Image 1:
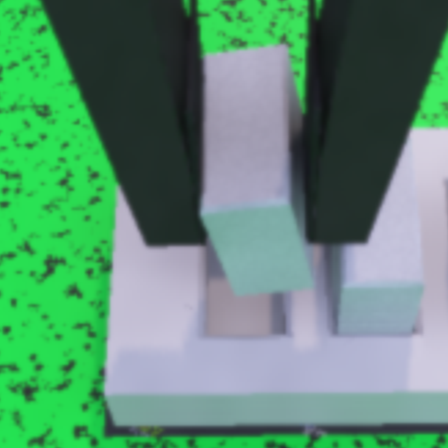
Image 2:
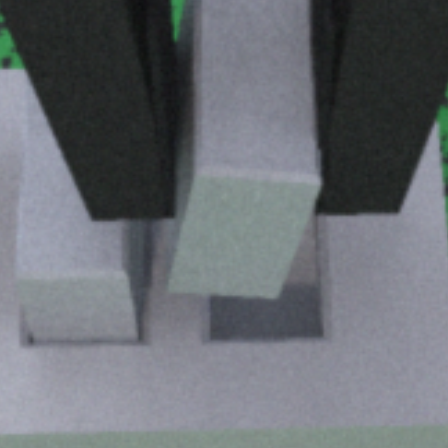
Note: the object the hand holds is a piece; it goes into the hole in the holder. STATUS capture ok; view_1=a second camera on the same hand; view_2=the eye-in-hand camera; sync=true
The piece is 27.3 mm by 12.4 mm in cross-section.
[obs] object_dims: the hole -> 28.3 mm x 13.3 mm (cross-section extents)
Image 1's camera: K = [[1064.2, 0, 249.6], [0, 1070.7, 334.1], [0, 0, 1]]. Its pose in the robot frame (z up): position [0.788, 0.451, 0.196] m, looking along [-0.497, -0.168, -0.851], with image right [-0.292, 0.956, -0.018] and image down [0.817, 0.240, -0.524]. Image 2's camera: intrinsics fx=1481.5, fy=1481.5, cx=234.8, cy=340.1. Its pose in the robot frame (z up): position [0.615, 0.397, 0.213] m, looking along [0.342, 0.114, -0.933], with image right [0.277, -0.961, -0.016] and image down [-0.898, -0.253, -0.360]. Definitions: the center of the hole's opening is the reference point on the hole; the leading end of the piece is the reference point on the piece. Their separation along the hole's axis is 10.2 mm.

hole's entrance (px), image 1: [244, 256]
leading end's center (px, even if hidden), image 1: [274, 218]
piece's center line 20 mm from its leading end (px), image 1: [250, 144]
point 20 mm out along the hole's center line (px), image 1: [241, 189]
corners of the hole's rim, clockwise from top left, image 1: [206, 186], [282, 185], [285, 332], [203, 333]
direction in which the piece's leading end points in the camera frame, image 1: [0.19, 0.43, 0.88]
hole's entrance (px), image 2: [263, 229]
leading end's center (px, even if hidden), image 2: [219, 192]
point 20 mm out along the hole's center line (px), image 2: [263, 136]
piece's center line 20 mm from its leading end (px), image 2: [248, 89]
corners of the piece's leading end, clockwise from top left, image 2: [172, 95], [264, 102], [270, 295], [171, 289]
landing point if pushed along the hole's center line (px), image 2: [222, 237]
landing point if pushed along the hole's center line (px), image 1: [274, 251]
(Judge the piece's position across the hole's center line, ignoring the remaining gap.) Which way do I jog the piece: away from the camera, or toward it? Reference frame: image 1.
toward
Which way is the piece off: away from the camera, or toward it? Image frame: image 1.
away
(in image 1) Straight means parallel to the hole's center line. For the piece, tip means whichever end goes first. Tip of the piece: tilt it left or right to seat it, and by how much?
Left by 10.0°
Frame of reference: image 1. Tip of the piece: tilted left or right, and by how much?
Right by 10.0°
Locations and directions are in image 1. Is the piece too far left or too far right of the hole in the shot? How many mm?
Right, 5.0 mm
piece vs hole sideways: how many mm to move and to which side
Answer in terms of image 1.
5.0 mm, left
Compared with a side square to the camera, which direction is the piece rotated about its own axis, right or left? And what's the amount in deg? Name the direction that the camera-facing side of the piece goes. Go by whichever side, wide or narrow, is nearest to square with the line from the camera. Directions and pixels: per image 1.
left, 14.3 degrees
